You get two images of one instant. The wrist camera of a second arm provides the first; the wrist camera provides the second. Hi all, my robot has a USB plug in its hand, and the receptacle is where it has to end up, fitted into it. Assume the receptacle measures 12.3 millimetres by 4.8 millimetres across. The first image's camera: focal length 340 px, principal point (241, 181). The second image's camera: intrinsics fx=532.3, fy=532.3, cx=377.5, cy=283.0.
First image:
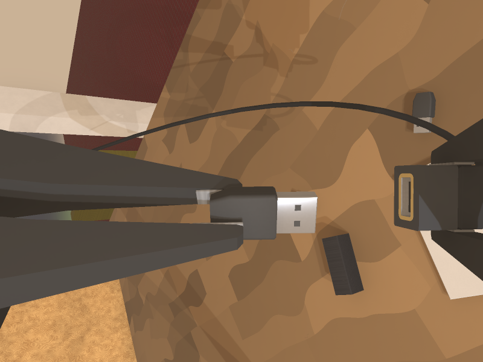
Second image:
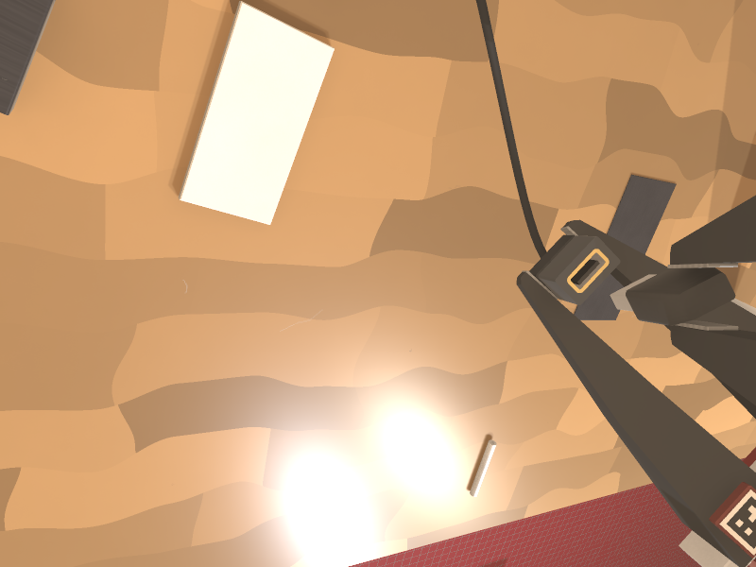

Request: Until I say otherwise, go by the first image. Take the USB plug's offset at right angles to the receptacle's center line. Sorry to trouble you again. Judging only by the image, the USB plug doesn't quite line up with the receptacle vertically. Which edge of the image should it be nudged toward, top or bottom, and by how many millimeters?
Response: Top, 4.4 mm
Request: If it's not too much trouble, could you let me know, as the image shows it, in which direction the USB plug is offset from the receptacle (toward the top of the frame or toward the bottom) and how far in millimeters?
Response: Toward the bottom of the frame, 4.4 mm
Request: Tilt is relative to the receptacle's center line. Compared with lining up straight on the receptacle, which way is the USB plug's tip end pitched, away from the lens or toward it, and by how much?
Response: Toward the lens, 9°
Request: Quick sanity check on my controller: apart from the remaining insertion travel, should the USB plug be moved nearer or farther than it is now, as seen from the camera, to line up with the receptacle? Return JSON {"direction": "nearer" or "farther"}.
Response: {"direction": "nearer"}
